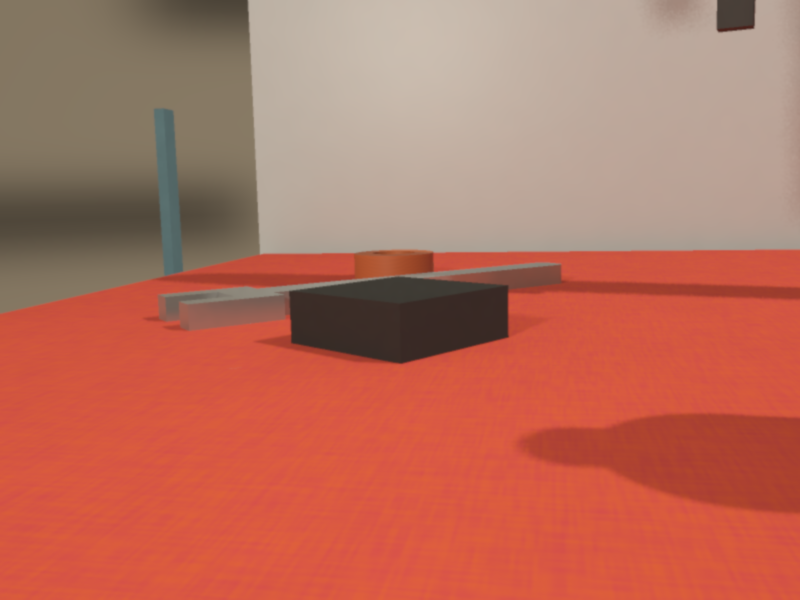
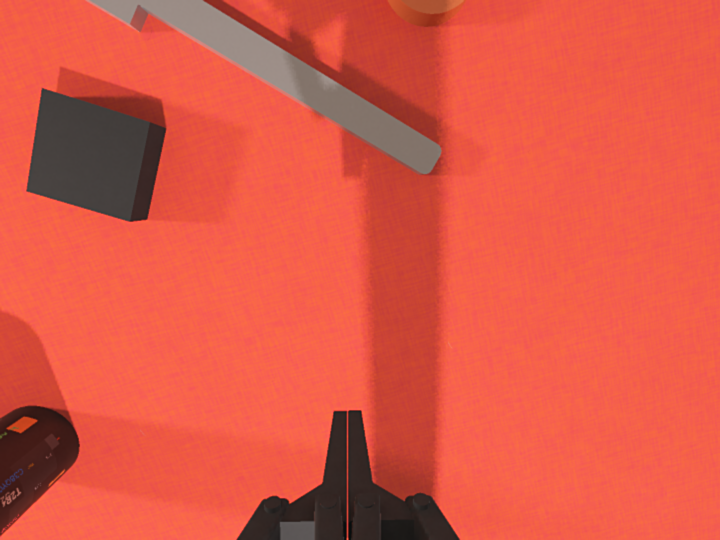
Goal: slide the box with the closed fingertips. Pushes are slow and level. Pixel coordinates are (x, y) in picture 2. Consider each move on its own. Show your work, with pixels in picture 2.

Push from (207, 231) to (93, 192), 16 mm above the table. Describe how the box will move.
Center of mass: (98, 158)
Looking along the push, its line passes 22 mm left of the center of mass.
Pushing on the left turns it clockwise.
Answer: It slides, and turns clockwise by about 30° (seen from above).

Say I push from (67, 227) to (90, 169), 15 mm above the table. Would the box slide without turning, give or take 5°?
Center of mass: (98, 158)
The line of the push goes through the center of mass.
That leaves almost no lever to turn it.
Answer: Yes

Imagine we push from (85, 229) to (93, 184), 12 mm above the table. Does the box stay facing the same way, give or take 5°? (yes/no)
Center of mass: (98, 158)
The line of the push goes through the center of mass.
That leaves almost no lever to turn it.
Answer: yes
